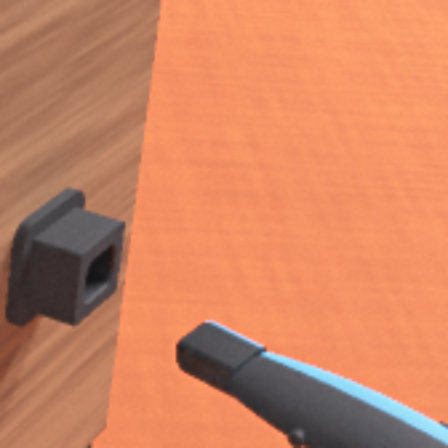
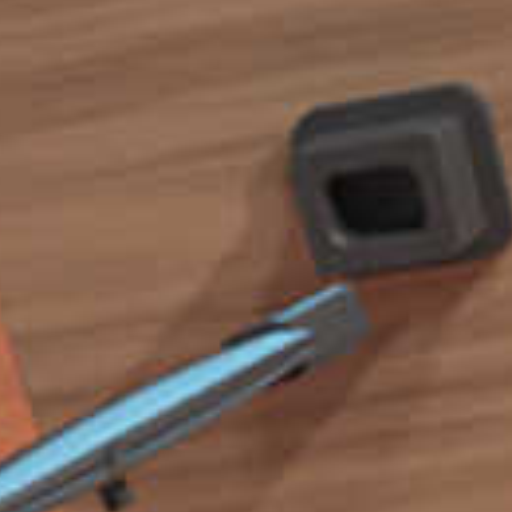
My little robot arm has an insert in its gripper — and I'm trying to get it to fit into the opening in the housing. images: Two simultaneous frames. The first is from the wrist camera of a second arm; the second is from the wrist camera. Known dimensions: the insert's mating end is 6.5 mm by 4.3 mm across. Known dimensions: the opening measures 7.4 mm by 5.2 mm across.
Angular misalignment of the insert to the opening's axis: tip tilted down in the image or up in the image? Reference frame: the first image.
up
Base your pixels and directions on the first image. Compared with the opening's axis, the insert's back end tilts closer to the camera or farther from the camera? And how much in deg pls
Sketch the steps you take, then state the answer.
If it were straight, the insert would be seen about 73° from end-on
It's seen about 59° from end-on
Its back end leans 73 - 59 = 14° closer to the camera, so its tip points farther from the camera
Final answer: closer, 14°
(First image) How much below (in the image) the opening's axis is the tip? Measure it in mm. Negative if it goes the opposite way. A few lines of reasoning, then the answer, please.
Tip at (191,343), opening at (99,273)
Gap along the axis ≈ 12.5 mm
Pushed straight in, it lands at (95,311)
Its miss has a component of 36.9 px down in the image
Scale that way ≈ 8.48 px/mm
Offset = 36.9 / 8.48 = 4.4 mm
Final answer: 4.4
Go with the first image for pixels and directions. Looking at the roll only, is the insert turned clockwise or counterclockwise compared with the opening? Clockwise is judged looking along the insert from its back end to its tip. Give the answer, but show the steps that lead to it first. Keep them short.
Across its tip, its midline runs from (176,354) to (207,331)
Matched to the opening, that would run from (176,350) to (206,335)
So it's rolled about 13° counterclockwise
Final answer: counterclockwise
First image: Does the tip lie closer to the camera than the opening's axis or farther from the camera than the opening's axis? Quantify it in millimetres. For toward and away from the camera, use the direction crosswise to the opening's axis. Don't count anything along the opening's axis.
farther, 2.5 mm
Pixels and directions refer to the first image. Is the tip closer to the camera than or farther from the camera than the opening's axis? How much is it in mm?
farther, 2.5 mm
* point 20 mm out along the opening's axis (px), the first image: (257,324)
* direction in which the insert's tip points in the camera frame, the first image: [-0.70, -0.41, 0.58]
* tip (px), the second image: (334,319)
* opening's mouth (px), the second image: (373,206)
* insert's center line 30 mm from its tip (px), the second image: (57,469)
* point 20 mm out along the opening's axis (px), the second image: (278,281)
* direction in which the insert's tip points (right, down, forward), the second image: [0.41, -0.35, 0.84]
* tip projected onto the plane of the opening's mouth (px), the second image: (391,270)
